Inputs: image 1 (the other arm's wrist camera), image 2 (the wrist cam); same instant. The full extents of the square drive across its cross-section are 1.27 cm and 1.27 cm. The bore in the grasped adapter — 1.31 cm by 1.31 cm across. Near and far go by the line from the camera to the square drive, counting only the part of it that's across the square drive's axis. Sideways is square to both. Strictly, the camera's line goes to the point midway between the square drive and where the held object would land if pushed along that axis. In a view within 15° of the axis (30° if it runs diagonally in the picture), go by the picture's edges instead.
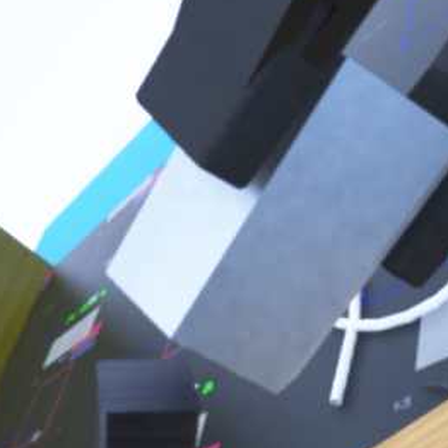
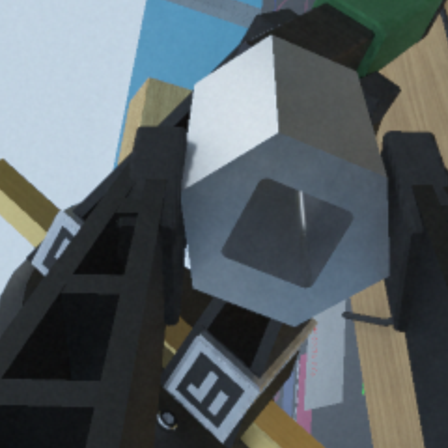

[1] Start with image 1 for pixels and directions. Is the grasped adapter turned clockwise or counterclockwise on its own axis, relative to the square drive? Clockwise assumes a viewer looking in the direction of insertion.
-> Clockwise
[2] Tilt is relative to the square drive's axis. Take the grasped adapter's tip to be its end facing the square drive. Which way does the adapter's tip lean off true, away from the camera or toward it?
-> Toward
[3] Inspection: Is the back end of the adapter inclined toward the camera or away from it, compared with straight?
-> The back end is inclined 12° away from the camera.
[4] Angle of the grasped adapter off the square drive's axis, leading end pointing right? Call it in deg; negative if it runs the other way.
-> -27
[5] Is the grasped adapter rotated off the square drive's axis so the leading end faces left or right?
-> Left
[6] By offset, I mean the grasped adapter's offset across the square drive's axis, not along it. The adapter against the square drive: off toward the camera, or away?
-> away
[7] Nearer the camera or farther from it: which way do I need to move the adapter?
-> Nearer the camera.
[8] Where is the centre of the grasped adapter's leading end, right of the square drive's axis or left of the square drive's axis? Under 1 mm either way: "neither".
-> Right
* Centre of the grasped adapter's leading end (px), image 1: x=204, y=327
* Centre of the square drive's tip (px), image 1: x=146, y=384
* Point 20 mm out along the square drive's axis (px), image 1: x=154, y=236
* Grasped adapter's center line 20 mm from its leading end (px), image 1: x=297, y=184
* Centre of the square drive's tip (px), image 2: x=258, y=90
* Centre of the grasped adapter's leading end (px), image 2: x=278, y=118
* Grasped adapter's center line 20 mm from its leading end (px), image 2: x=283, y=184
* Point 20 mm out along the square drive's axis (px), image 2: x=196, y=128
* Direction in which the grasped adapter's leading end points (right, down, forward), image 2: [0.03, -0.39, 0.92]
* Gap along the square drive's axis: 7.1 mm
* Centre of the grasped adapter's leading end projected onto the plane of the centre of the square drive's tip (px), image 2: x=297, y=105
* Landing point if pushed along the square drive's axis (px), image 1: x=199, y=375
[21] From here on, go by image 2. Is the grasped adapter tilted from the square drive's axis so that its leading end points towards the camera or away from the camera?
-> Away
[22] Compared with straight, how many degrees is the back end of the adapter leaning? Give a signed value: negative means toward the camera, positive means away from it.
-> -20°
